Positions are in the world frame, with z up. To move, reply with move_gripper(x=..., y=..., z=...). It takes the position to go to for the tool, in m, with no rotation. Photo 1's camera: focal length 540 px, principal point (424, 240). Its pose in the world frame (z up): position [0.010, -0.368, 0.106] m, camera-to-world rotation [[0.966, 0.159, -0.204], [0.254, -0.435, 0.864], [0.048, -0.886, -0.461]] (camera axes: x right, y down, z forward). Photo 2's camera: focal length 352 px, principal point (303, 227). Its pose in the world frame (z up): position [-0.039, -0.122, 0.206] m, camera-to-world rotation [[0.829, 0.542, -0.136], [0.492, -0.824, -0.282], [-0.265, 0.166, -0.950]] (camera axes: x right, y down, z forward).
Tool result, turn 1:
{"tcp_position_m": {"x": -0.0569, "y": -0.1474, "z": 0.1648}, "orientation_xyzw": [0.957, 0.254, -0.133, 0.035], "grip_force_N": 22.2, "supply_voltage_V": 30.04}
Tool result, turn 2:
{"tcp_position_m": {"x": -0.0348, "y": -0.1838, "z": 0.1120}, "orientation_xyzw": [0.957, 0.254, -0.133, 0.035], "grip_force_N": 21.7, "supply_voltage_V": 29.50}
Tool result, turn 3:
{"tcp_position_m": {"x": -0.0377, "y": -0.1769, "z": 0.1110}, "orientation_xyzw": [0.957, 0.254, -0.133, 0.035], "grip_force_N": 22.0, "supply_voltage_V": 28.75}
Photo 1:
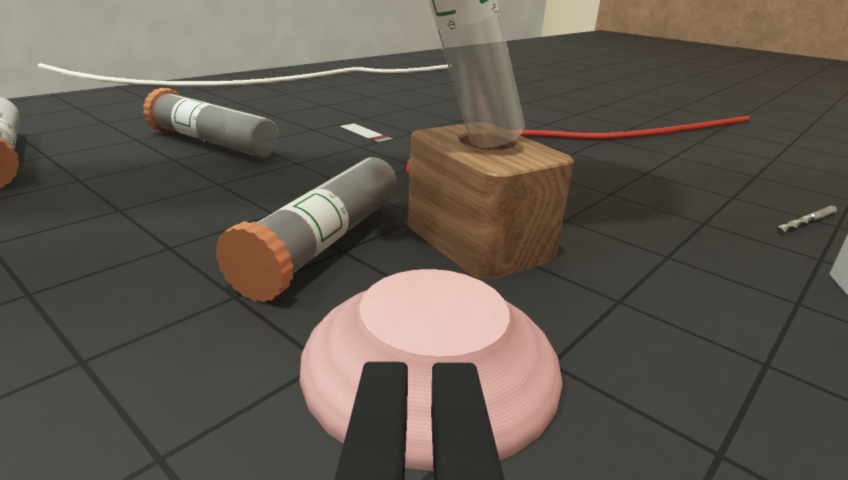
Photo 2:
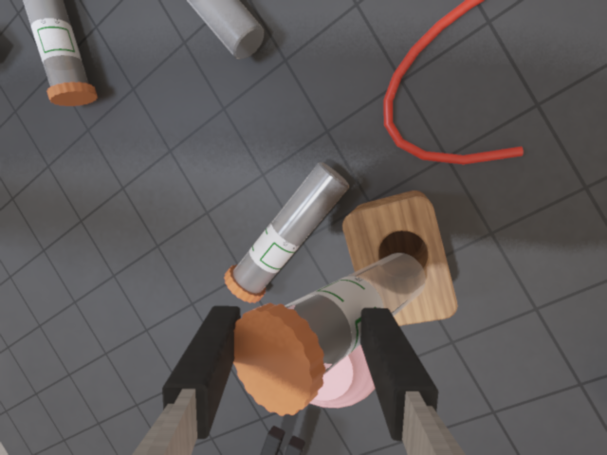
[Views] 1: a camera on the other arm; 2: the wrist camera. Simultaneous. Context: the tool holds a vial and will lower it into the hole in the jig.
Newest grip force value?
22.0 N
